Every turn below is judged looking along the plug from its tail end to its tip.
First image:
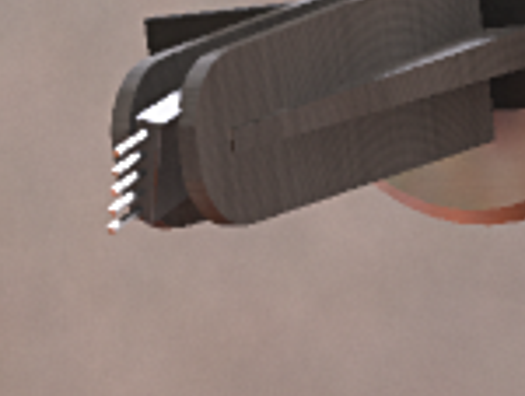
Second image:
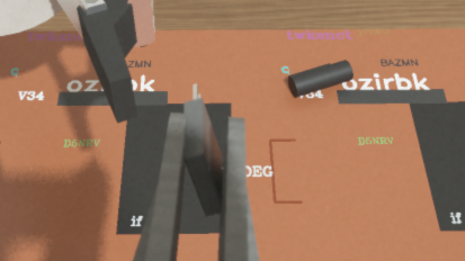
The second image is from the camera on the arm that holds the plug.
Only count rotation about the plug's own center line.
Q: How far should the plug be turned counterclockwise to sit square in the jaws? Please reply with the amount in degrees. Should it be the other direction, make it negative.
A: -19.3

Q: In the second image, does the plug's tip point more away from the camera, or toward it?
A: away

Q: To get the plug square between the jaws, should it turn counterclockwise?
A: no

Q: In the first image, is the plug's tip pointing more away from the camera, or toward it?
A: toward
